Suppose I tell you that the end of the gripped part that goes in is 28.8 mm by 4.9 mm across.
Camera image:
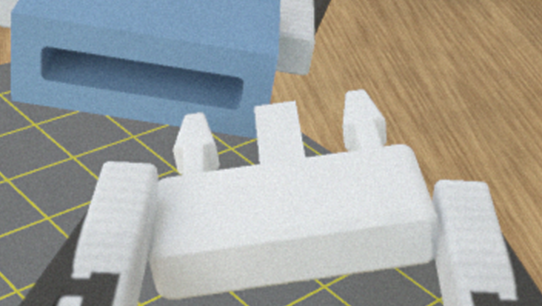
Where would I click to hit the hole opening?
(142, 78)
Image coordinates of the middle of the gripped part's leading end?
(276, 117)
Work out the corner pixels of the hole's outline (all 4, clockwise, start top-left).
(41, 45), (244, 78), (239, 110), (40, 79)
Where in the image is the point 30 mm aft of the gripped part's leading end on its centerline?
(292, 235)
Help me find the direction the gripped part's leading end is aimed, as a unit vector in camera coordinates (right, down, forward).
[-0.08, -0.58, 0.81]
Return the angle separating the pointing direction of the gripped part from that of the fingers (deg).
5.0 degrees
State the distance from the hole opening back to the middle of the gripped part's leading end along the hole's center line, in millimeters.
6.4 mm
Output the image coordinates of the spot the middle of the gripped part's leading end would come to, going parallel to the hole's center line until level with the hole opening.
(277, 96)
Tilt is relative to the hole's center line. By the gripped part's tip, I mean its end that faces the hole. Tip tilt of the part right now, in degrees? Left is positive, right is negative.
+4.4°
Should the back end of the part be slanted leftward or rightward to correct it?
It should be slanted leftward.
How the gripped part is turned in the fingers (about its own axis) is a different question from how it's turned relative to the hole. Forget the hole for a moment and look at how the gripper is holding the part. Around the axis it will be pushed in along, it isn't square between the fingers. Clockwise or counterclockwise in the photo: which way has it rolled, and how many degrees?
counterclockwise, 10.3 degrees
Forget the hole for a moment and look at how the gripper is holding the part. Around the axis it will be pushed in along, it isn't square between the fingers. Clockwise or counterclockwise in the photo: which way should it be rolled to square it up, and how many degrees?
clockwise, 10.3 degrees
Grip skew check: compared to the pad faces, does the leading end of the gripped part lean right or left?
left
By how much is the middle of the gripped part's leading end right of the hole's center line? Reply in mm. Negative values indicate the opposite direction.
+19.9
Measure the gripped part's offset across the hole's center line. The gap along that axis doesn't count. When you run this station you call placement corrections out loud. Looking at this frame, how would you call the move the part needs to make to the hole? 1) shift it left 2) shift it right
1
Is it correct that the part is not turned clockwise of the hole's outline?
Yes
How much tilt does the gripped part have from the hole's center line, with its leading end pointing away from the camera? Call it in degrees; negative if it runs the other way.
+2.3
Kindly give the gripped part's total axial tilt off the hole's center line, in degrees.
5.0 degrees
